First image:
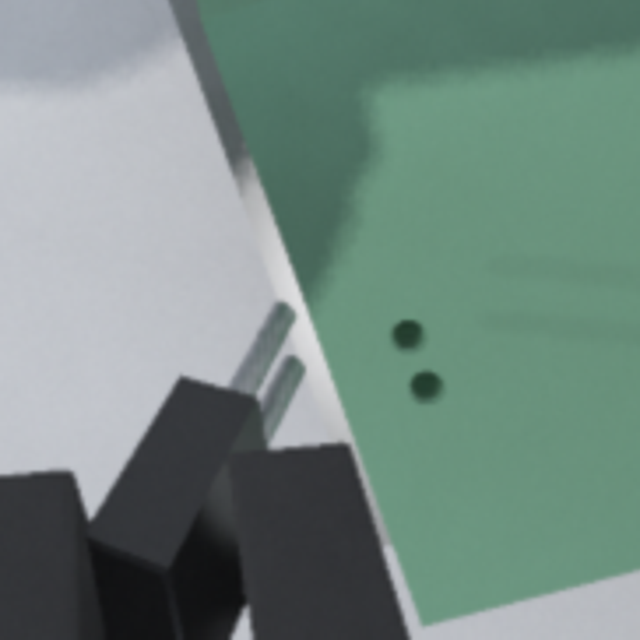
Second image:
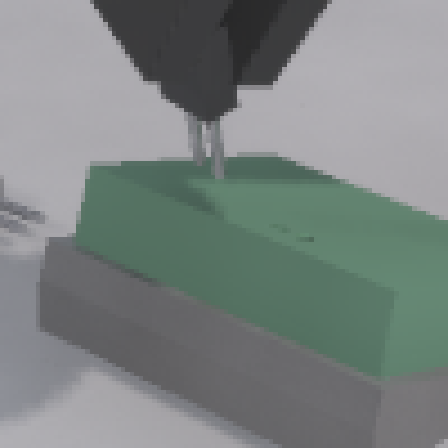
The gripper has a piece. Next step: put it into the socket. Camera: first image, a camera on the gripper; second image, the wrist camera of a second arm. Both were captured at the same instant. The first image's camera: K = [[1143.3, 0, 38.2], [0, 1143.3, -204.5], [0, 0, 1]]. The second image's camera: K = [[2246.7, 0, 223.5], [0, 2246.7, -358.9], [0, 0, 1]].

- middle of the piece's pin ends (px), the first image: (289, 338)
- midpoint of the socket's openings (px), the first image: (418, 361)
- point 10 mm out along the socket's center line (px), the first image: (452, 443)
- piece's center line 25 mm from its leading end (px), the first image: (148, 607)
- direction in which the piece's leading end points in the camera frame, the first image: [0.53, -0.30, 0.79]
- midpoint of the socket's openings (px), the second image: (291, 231)
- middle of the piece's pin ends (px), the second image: (210, 167)
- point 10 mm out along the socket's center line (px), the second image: (304, 166)
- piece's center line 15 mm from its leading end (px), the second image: (197, 83)
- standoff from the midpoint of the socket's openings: 7.1 mm
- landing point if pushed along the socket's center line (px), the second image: (200, 214)
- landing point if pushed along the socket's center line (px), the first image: (276, 288)
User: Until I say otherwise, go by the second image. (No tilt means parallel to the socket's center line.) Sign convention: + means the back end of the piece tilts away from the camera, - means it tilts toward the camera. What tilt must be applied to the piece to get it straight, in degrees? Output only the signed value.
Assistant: +26
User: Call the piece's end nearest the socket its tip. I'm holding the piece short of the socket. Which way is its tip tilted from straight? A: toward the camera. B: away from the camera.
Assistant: B
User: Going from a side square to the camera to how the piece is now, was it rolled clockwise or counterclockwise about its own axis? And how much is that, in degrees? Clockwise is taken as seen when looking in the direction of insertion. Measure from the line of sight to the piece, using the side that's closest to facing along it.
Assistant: Hard to tell from this view: probably between 1° counterclockwise and 46° counterclockwise. A closer look or another angle would help.
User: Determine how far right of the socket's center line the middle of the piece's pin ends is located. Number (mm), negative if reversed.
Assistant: -13.7
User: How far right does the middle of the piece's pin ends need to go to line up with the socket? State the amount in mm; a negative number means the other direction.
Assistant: 13.7
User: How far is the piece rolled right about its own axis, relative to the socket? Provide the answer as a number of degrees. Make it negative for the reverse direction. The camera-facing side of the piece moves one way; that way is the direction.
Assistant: -11
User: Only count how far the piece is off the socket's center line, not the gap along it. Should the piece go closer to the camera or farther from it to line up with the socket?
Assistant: Farther
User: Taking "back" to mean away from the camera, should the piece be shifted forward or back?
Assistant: back
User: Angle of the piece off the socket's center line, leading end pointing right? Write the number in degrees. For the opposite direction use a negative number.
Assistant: 17
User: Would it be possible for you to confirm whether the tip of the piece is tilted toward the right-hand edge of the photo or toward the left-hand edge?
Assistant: It is tilted toward the right-hand edge.
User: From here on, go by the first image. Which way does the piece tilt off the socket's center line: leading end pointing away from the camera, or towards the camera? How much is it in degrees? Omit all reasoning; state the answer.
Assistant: towards, 1°
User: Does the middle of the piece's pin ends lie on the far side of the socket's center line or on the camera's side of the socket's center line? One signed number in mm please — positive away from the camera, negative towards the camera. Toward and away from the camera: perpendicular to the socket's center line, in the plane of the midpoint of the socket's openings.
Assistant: -10.1
